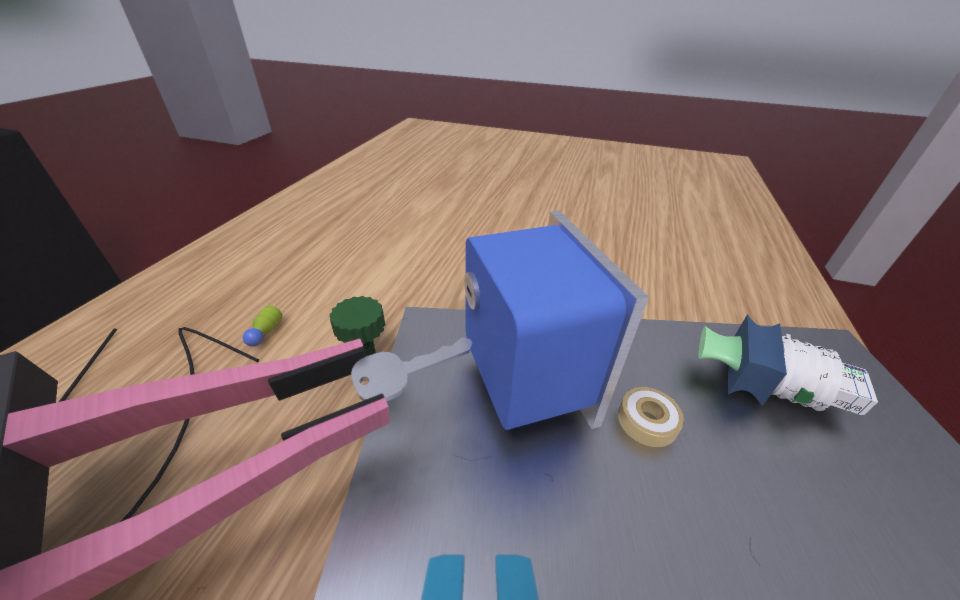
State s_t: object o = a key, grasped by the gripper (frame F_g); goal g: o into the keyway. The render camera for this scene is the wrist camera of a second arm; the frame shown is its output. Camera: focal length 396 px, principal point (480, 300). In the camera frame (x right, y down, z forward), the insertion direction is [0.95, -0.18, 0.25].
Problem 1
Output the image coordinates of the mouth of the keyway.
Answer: (469, 291)
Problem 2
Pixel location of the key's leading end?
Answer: (471, 342)
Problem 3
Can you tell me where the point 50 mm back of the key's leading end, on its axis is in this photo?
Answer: (368, 381)
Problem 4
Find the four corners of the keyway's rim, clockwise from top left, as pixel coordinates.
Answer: (466, 284), (471, 293), (471, 298), (466, 288)
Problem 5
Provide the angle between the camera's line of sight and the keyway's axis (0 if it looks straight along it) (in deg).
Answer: 77°
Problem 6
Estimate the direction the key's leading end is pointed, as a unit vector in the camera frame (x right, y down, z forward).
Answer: [0.87, -0.29, 0.40]
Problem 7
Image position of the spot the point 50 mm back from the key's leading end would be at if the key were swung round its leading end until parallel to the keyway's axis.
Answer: (363, 365)
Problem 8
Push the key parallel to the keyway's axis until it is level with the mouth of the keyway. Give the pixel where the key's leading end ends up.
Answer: (483, 339)
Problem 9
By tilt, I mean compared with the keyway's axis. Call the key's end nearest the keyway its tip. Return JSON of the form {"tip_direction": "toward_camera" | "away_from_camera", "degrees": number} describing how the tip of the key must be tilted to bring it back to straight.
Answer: {"tip_direction": "toward_camera", "degrees": 9}
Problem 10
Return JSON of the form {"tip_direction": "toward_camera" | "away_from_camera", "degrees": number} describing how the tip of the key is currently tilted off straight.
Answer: {"tip_direction": "away_from_camera", "degrees": 9}
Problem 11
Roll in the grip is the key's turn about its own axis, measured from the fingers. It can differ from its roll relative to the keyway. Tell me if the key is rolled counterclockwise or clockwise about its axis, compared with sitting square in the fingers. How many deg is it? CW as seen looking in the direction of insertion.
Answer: Unclear from this view: probably between 5° clockwise and 24° counterclockwise. I'd look again from closer, or from another side.
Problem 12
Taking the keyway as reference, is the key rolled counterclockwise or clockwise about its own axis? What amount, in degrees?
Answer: Can't tell exactly from this view: somewhere between 33° clockwise and 5° clockwise. I'd look again from closer, or from another side.
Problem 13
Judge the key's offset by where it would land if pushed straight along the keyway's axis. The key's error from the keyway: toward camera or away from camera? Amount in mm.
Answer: Toward camera, 9.6 mm.
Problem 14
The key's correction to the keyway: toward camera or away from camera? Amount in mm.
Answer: Away from camera, 9.6 mm.
